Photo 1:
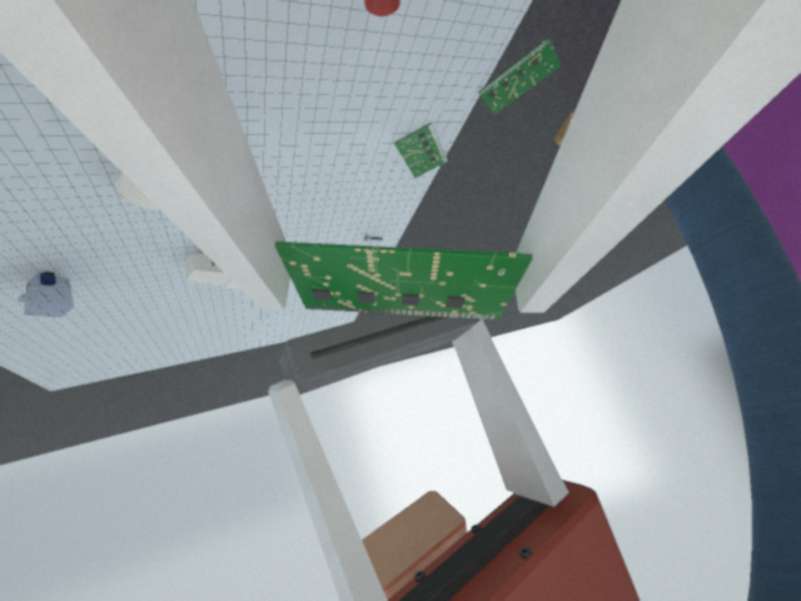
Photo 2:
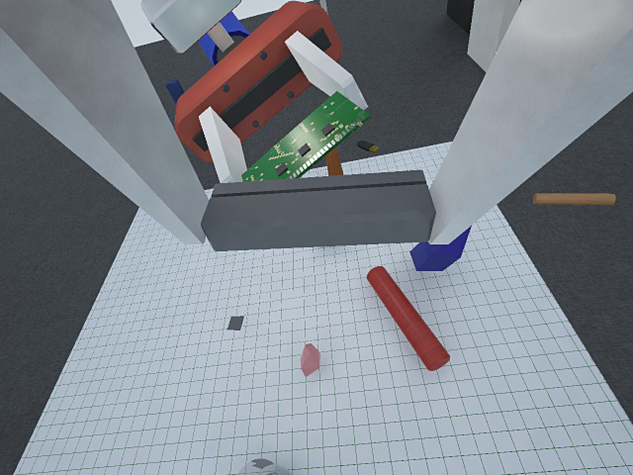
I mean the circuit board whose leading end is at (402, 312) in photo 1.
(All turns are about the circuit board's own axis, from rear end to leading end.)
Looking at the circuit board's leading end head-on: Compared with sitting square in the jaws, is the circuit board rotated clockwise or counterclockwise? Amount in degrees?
Counterclockwise, 3°

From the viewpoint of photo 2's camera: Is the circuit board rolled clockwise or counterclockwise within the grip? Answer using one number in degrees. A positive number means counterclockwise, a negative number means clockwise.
3
